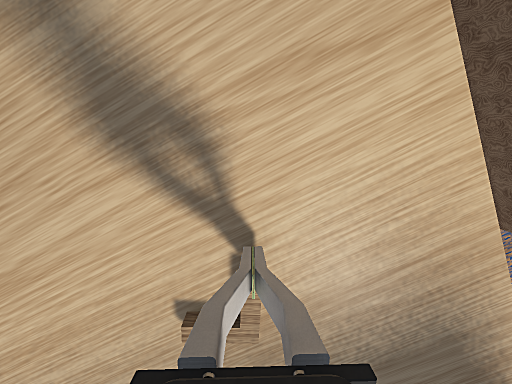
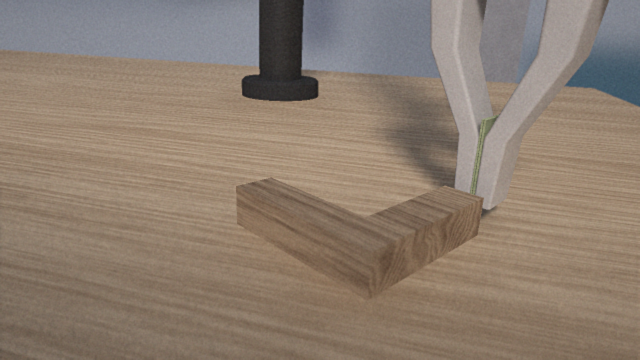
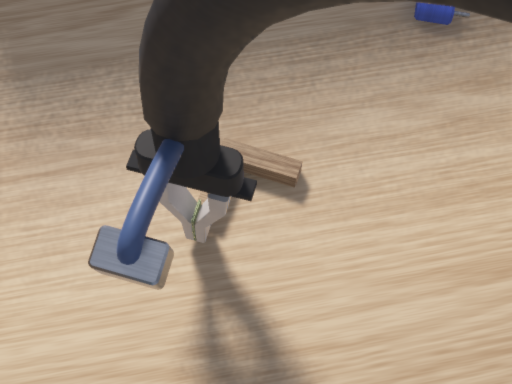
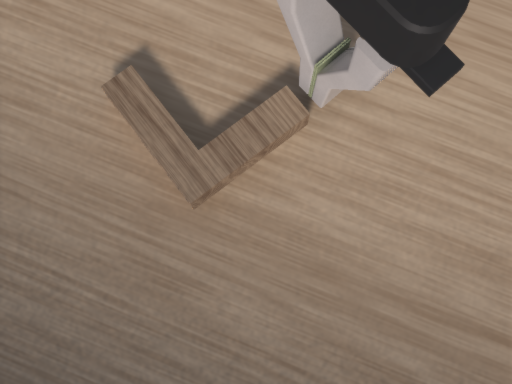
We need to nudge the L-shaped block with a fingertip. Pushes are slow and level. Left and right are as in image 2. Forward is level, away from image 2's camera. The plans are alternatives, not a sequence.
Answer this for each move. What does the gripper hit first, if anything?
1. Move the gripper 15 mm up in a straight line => Nothing
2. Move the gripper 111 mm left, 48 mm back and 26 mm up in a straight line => The L-shaped block
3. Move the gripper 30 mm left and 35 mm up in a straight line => Nothing
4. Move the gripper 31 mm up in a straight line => Nothing
